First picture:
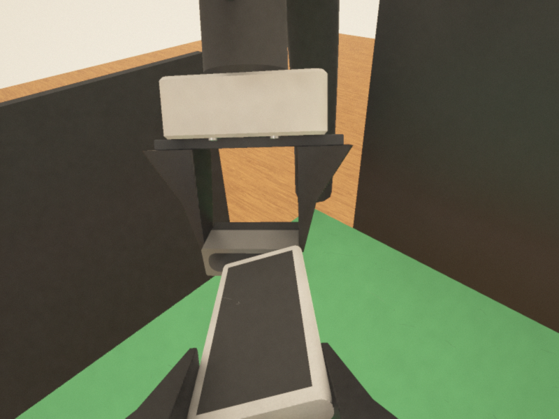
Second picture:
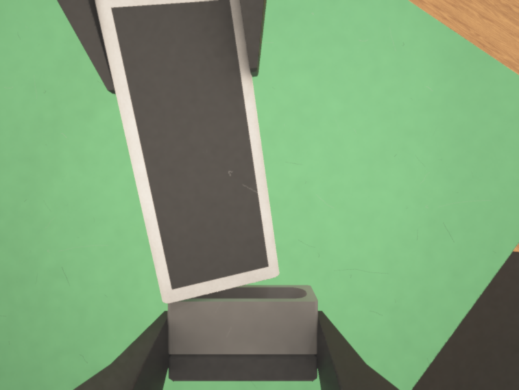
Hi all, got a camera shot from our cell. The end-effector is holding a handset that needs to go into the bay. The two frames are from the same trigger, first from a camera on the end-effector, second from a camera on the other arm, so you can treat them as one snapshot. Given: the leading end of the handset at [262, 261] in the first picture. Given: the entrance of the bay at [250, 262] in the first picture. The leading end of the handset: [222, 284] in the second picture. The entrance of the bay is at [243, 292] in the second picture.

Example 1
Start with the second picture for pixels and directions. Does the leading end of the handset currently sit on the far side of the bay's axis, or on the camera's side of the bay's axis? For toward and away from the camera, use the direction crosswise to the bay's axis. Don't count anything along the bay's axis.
camera's side
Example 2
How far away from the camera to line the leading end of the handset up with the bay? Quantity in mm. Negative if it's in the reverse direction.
+3.9
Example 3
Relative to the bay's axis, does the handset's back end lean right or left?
left
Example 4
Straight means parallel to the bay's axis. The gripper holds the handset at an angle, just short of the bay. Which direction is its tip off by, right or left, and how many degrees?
Right, 9 degrees
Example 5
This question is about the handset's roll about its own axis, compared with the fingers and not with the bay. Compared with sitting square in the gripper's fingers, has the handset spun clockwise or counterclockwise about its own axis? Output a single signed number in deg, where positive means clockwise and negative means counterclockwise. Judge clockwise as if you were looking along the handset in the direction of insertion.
-15
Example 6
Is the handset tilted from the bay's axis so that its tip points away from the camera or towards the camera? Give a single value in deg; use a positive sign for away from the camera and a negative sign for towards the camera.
+10
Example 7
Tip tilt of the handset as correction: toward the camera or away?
As correction, the tip should be tilted 10° toward the camera.
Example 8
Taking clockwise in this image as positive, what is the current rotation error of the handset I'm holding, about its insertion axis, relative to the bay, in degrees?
-13°
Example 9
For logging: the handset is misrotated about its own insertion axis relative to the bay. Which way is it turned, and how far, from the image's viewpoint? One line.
counterclockwise 13 degrees
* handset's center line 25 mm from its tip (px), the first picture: [261, 284]
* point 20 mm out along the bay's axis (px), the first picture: [244, 286]
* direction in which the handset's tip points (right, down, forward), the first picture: [-0.03, -0.33, 0.94]
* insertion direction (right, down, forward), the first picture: [0.10, -0.49, 0.86]
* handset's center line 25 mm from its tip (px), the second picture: [211, 224]
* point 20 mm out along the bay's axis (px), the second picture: [243, 243]
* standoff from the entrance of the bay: 4.6 mm
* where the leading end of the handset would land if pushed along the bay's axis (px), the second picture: [222, 296]
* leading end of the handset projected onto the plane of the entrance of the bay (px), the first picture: [263, 256]
